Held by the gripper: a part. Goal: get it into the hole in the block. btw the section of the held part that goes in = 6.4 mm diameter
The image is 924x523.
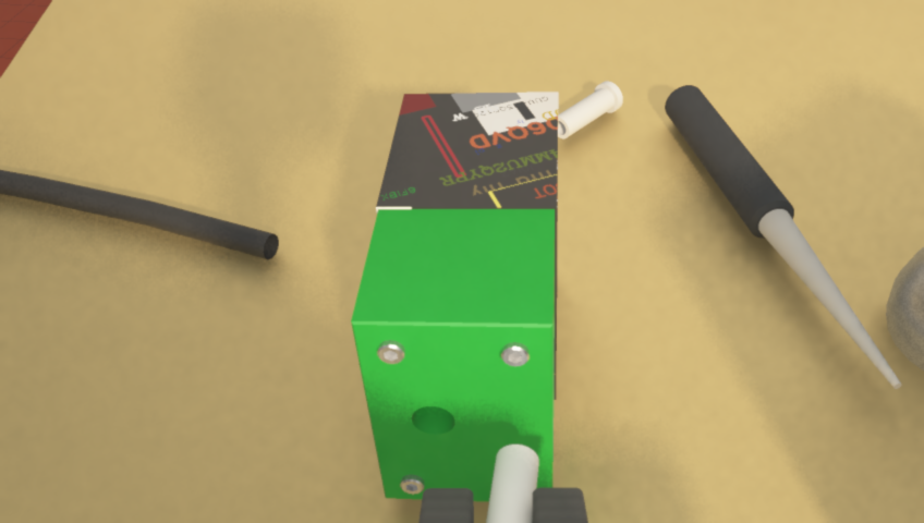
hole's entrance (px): (433, 420)
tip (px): (517, 460)
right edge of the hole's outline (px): (455, 422)
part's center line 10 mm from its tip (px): (510, 511)
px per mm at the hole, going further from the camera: 4.0
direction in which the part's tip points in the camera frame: [0.14, -0.54, 0.83]
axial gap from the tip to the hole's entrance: 9.5 mm
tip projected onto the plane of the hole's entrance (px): (519, 410)
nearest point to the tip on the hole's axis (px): (426, 469)
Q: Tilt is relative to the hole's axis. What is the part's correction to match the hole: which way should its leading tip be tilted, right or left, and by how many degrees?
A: Left, 4 degrees
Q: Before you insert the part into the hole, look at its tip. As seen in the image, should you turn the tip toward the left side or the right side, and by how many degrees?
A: The left side, 4 degrees
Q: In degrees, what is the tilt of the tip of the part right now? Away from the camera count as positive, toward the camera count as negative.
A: +7°
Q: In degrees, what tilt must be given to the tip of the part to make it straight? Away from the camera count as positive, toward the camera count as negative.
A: -7°
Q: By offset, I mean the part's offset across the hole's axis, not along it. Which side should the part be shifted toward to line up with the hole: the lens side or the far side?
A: the far side
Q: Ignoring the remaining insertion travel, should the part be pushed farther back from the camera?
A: Yes.
